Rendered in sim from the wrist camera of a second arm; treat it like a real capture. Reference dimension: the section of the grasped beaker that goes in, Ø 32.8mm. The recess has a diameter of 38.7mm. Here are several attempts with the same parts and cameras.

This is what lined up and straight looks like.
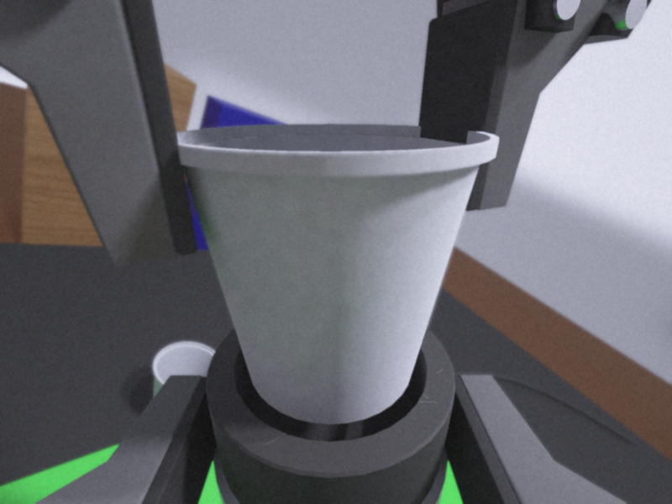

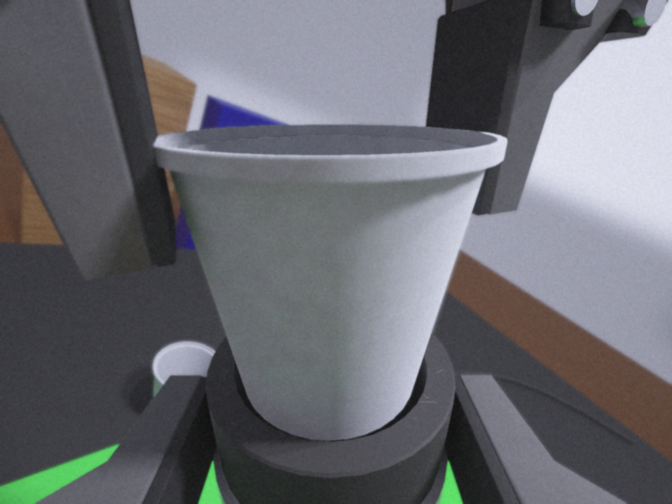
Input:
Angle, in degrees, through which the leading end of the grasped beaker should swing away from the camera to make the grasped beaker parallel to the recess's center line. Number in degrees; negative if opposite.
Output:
0
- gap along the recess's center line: 0 mm

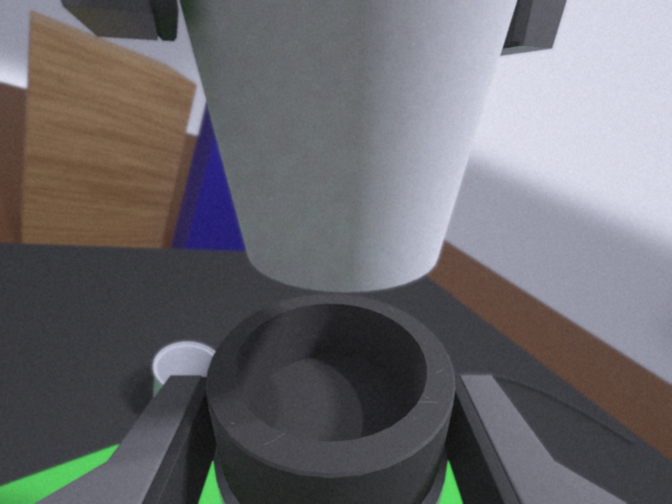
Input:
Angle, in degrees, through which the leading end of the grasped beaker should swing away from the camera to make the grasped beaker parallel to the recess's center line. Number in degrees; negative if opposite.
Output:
0
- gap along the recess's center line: 24 mm

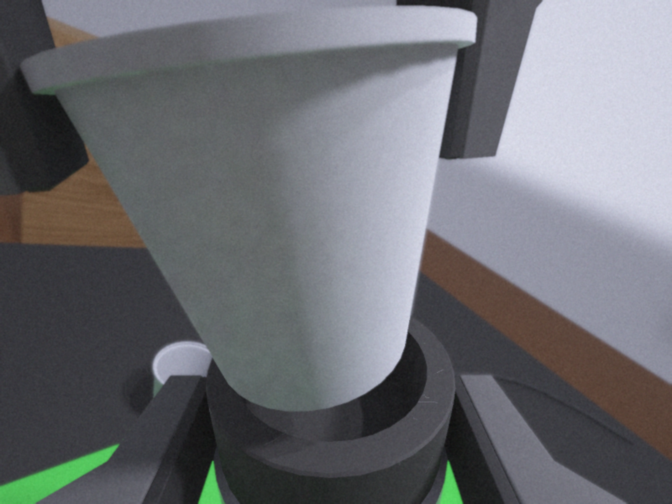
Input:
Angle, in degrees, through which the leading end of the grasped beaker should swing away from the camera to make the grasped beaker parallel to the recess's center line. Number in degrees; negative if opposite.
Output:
-3
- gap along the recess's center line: 10 mm

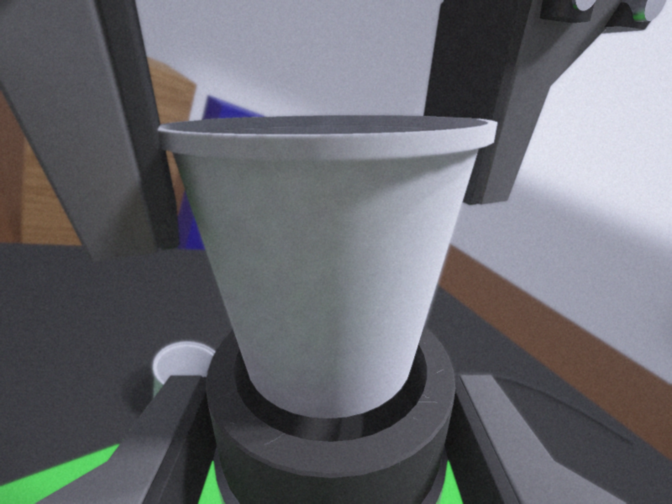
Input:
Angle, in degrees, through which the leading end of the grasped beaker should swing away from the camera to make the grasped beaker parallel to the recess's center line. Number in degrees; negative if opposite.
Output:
0
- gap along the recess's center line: 2 mm

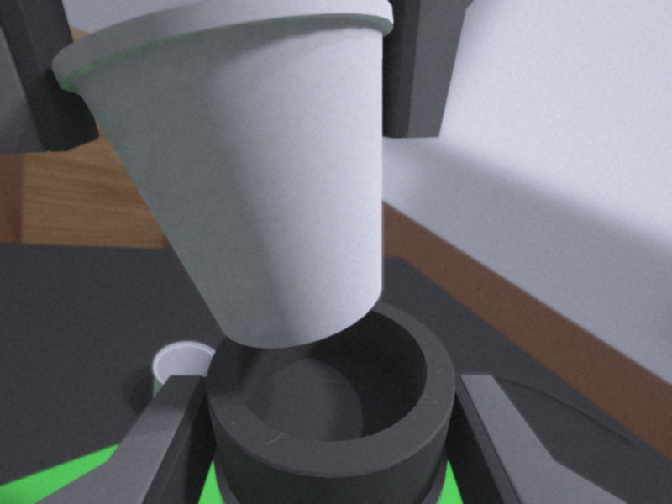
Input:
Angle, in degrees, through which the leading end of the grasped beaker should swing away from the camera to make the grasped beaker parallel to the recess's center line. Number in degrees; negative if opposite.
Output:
+1
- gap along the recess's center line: 12 mm

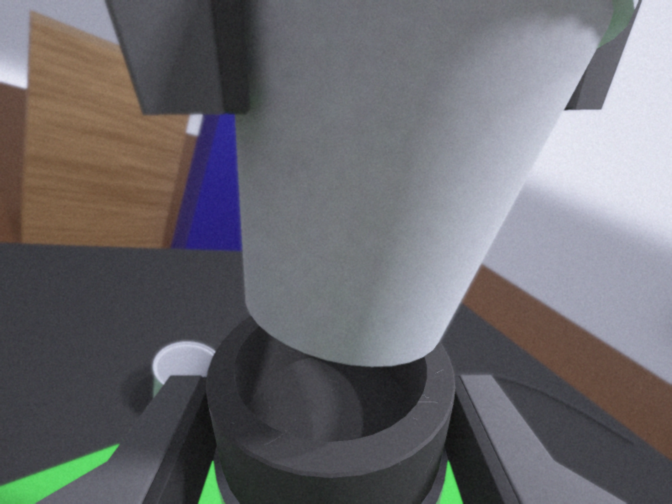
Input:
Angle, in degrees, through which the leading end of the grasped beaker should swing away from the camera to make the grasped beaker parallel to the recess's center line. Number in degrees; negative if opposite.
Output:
+4
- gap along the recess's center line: 16 mm

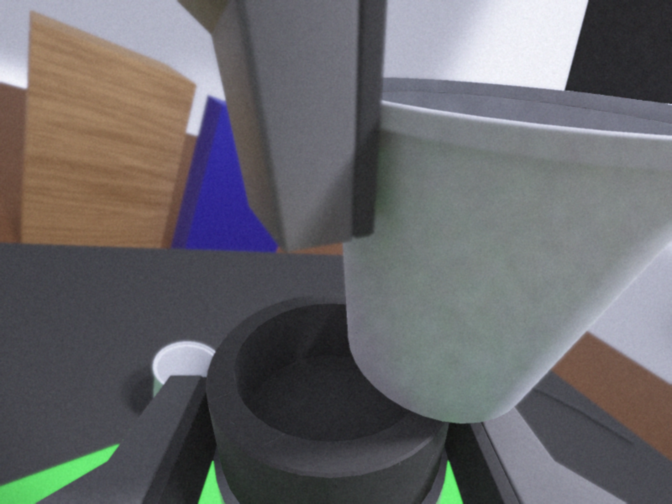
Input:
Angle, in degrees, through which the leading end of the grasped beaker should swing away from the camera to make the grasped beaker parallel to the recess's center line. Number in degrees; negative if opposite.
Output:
-7
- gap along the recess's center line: 5 mm
